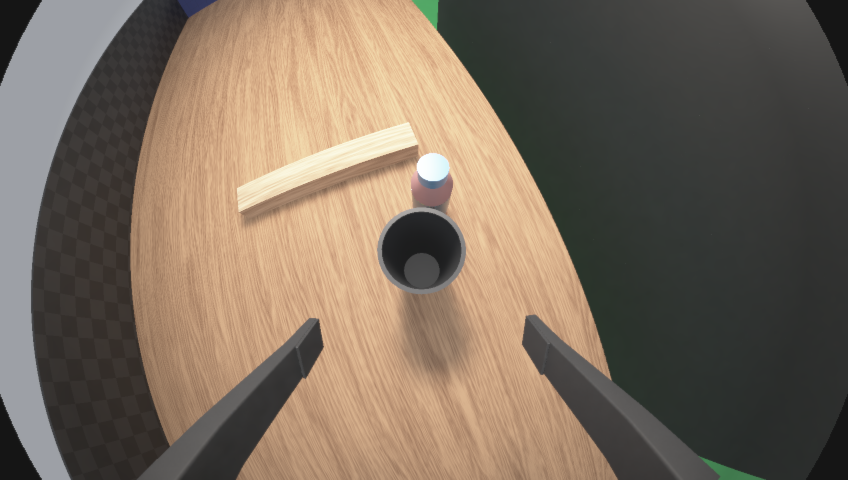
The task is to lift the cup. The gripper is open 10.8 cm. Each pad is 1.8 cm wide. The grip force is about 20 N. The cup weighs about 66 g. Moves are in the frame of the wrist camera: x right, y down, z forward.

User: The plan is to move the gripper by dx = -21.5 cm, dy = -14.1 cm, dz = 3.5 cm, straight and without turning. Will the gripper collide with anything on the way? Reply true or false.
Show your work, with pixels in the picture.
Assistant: Path of the gripper's tip: [422, 335] to [182, 136]
Height above the table: 17.3 cm to 17.3 cm
Nothing is in the way.
Answer: false

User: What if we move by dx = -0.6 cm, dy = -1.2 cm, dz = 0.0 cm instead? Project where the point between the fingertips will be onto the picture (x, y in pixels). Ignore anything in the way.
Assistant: [410, 314]

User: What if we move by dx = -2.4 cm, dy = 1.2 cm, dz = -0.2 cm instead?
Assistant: [376, 356]

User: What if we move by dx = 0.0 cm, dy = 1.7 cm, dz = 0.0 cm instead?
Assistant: [422, 365]

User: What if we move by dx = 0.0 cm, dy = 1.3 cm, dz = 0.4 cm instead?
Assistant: [422, 355]

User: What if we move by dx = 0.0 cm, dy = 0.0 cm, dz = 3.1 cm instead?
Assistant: [422, 319]

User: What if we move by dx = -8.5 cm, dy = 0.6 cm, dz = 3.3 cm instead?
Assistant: [297, 321]

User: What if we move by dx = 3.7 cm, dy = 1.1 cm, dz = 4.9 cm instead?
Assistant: [475, 325]

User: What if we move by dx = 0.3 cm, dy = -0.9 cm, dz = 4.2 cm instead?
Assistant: [427, 301]
